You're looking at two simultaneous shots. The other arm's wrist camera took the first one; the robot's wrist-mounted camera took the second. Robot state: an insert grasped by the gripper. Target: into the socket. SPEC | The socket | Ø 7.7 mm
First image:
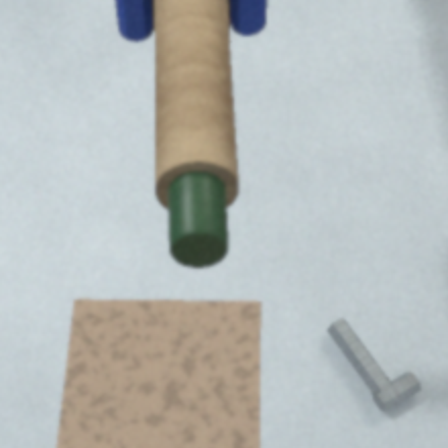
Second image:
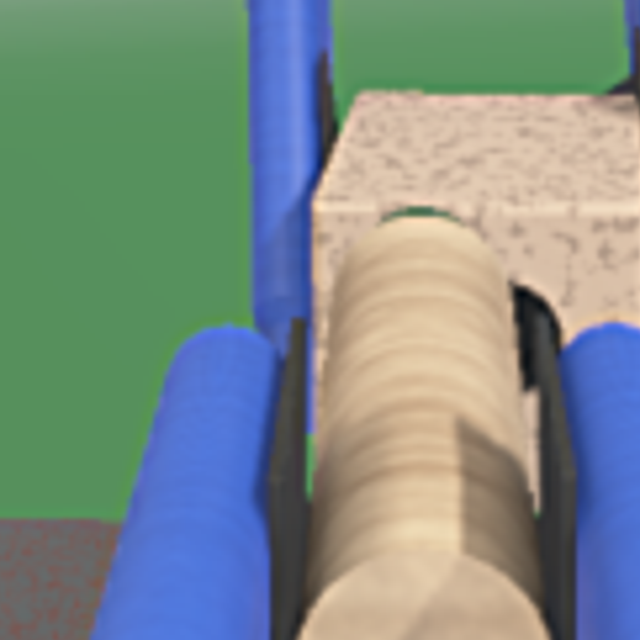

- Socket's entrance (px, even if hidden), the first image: [158, 339]
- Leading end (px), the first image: [199, 251]
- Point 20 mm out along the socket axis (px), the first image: [167, 211]
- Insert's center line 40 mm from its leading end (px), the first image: [191, 24]
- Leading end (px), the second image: [420, 262]
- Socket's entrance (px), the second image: [503, 339]
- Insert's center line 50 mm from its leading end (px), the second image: [422, 551]
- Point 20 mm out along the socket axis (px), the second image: [491, 436]
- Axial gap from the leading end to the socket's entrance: 8.0 mm
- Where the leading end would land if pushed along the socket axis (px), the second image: [427, 230]
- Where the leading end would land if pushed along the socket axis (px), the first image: [196, 305]
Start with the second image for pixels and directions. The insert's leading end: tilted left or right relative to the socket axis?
Left
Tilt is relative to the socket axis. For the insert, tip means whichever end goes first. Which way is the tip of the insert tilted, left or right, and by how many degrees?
Left, 4 degrees
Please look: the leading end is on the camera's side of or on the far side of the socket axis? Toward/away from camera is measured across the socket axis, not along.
Camera's side
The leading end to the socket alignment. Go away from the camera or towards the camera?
Away
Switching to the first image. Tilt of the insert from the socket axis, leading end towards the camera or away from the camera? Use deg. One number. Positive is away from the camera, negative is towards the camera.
0
